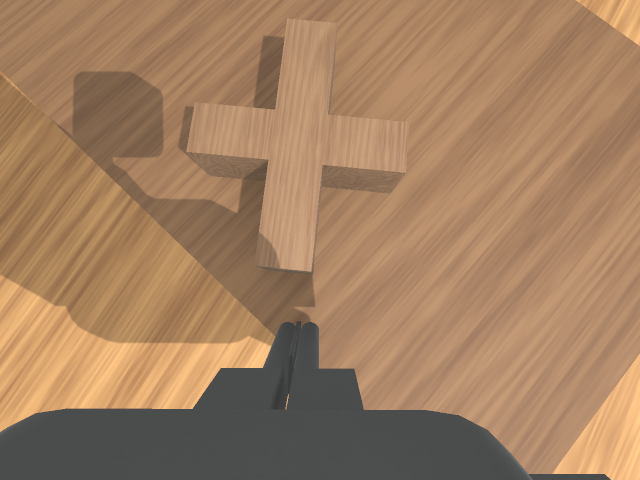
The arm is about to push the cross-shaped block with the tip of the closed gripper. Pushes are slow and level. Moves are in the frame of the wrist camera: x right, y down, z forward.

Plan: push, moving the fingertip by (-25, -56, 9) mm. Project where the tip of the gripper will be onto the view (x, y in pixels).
(249, 221)

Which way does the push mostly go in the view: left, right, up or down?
up

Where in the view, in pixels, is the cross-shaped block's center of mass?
(300, 151)

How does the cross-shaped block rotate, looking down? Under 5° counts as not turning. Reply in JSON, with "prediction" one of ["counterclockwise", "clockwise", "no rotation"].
{"prediction": "clockwise"}
